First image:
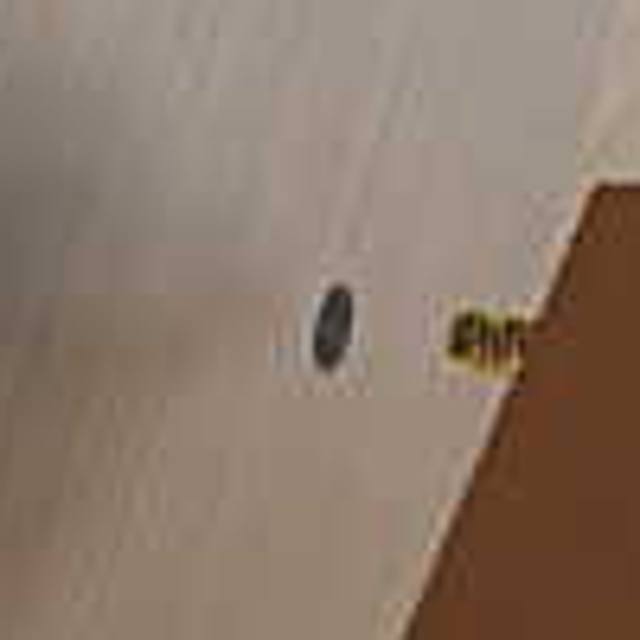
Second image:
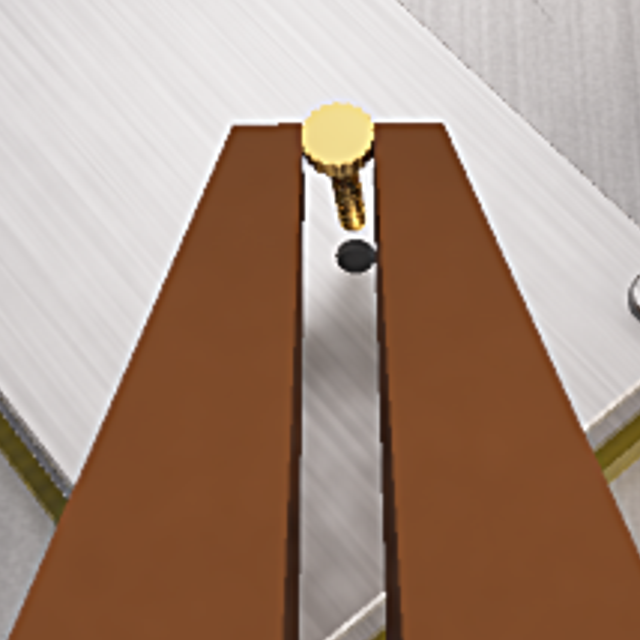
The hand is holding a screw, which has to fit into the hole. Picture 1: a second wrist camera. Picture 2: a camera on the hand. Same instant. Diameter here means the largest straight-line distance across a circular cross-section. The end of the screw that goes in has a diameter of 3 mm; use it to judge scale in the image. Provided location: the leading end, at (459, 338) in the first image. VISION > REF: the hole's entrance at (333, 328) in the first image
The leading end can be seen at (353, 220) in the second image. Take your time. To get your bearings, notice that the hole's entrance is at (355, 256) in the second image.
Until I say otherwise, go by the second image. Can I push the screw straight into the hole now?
No. Tilt the screw's tail end 5° right, pivoting on its leading end. Move the screw 0.8 mm toward the camera. Then guide it straight in.
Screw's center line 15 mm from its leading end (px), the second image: (338, 142)
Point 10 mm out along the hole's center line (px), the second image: (356, 207)
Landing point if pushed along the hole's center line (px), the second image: (352, 249)
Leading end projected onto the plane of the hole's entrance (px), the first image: (340, 313)
